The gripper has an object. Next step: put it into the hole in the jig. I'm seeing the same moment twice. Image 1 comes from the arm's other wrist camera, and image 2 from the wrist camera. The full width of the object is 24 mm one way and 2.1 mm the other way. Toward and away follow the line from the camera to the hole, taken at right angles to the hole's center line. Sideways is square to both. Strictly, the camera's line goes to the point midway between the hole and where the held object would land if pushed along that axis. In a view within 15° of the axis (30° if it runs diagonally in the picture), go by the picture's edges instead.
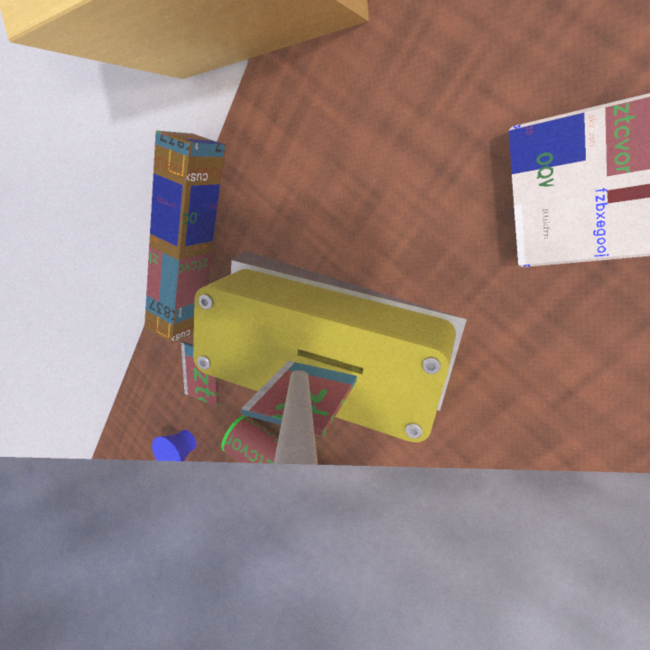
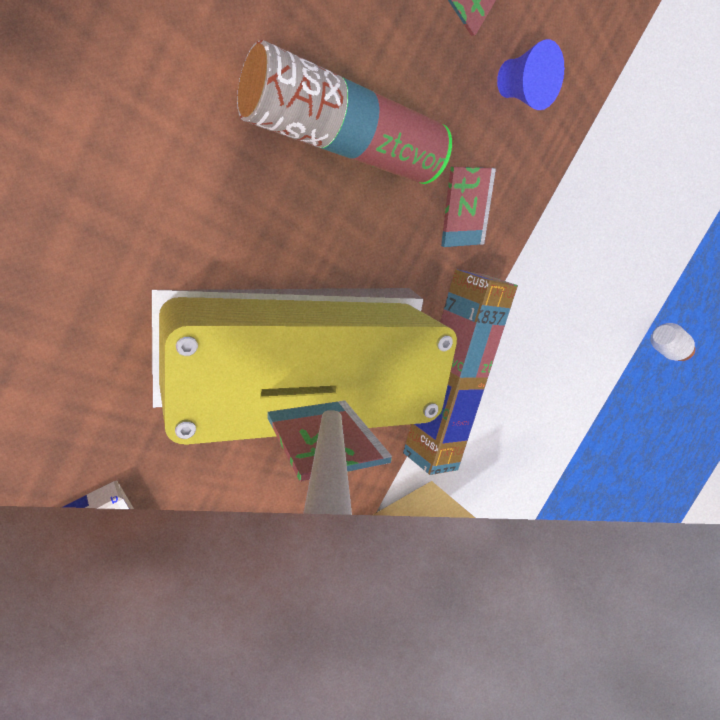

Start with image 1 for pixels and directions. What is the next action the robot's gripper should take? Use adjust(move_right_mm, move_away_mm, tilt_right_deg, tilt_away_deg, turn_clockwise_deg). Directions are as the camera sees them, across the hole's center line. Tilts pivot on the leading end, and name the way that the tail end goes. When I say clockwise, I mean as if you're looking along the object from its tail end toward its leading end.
adjust(0.0, 1.4, 0, 0, 5)
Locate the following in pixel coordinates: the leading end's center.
[322, 370]
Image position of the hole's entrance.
[329, 361]
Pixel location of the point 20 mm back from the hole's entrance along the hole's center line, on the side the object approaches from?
[307, 388]
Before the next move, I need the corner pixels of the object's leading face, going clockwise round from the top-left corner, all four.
[288, 360], [357, 375], [356, 381], [288, 365]
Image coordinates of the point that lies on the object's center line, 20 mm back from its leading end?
[298, 400]
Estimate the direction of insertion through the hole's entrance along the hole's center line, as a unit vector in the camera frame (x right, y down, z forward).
[0.34, -0.34, 0.88]
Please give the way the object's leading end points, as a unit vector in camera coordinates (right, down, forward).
[0.34, -0.34, 0.88]
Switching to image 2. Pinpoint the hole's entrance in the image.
[300, 391]
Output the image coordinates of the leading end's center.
[307, 408]
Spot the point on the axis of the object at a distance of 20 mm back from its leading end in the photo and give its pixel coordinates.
[330, 443]
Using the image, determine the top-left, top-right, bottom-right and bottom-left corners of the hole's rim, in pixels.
[261, 389], [337, 385], [336, 393], [261, 397]
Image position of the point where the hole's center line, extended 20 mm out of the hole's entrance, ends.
[321, 422]
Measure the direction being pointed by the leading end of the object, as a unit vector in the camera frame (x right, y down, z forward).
[-0.40, -0.37, 0.84]
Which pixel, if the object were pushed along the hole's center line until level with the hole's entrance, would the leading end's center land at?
[298, 395]
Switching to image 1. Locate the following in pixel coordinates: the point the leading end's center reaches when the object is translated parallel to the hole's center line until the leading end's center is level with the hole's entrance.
[331, 359]
